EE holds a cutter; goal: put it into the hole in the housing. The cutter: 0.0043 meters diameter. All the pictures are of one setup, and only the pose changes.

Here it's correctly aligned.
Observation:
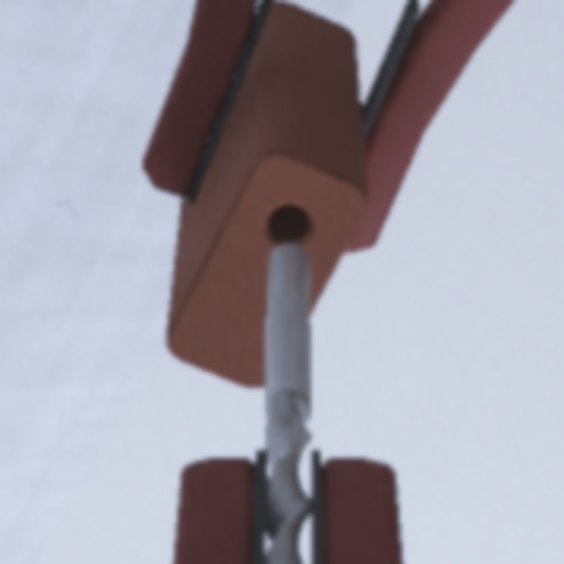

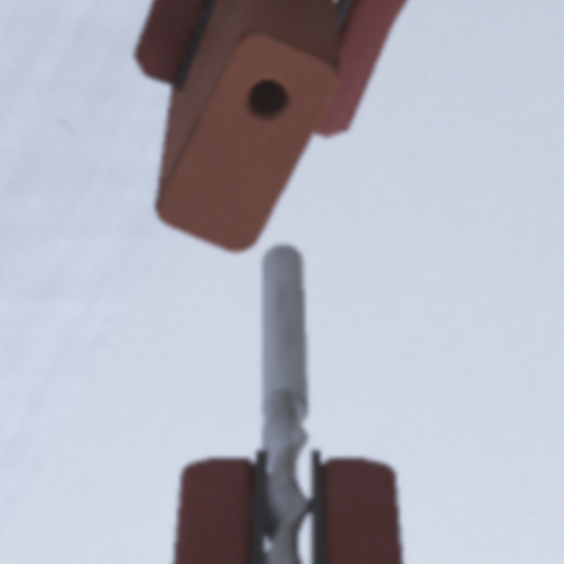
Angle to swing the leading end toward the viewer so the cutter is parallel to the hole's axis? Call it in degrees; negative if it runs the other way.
0
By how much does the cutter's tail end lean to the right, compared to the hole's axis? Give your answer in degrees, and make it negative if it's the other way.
+1
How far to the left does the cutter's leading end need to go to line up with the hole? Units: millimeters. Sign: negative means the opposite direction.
+1.9

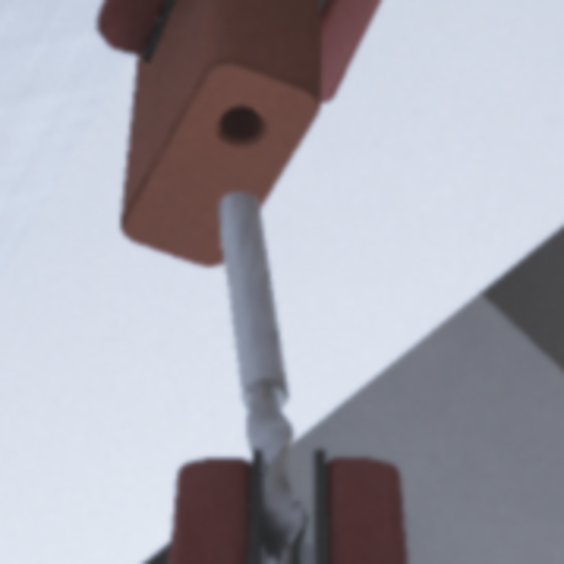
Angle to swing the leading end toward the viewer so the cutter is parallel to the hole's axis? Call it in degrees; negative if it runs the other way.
+5
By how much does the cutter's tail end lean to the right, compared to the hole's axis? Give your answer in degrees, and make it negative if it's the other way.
+6
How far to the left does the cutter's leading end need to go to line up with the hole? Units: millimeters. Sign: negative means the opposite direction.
0.0

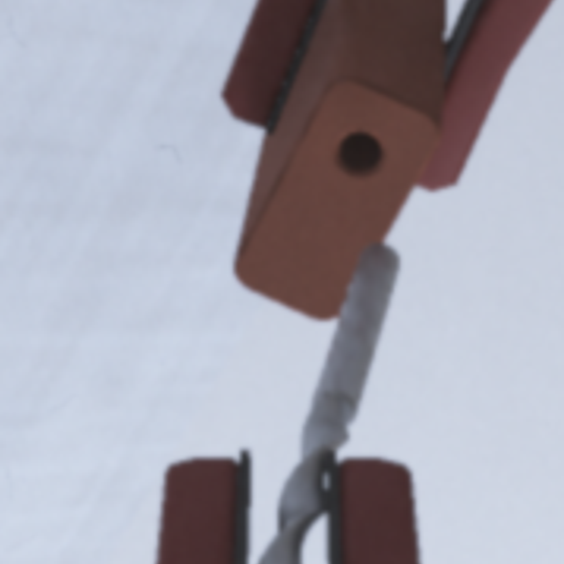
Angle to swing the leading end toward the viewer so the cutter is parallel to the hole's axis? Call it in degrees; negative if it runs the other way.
-1
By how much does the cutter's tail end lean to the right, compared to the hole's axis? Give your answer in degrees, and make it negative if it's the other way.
-6
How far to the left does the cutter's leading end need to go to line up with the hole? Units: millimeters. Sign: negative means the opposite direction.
+3.3

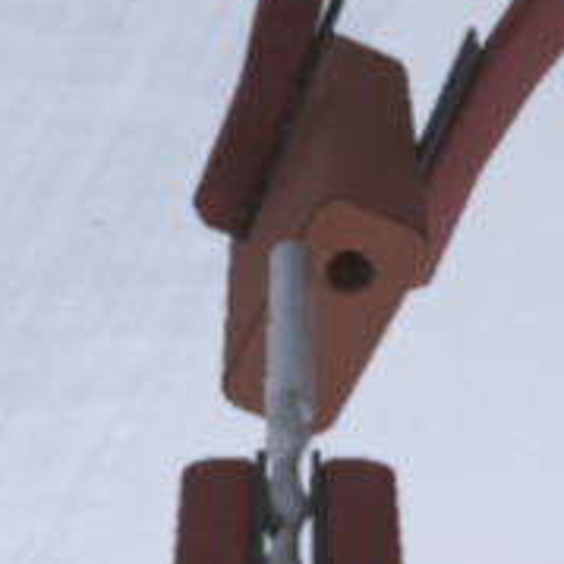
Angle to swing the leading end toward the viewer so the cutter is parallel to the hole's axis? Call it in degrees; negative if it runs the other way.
0
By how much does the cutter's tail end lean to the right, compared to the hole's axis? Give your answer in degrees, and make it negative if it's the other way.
0
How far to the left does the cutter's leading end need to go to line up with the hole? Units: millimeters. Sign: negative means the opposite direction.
-5.9
